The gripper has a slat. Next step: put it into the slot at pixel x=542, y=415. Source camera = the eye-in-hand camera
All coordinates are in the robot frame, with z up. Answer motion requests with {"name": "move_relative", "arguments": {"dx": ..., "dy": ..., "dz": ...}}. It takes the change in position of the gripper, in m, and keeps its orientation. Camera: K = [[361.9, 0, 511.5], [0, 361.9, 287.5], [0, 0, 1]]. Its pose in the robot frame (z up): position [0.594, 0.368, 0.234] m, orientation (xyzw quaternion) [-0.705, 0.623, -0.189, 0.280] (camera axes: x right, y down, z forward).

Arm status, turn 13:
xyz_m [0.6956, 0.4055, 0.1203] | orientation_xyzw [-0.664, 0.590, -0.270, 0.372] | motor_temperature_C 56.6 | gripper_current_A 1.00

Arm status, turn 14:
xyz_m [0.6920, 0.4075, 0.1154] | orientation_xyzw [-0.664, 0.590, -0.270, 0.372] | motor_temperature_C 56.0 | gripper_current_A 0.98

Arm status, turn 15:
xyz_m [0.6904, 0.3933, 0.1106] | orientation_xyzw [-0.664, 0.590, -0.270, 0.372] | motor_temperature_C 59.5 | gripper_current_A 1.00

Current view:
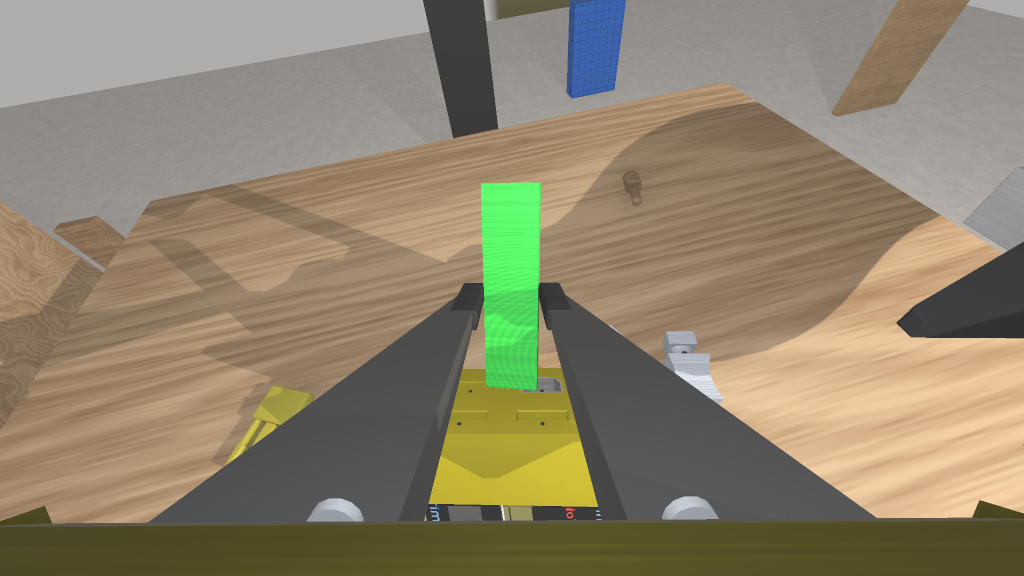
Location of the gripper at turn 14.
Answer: [0.6920, 0.4075, 0.1154]

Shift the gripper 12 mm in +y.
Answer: {"name": "move_relative", "arguments": {"dx": 0.0000, "dy": 0.0120, "dz": 0.0000}}
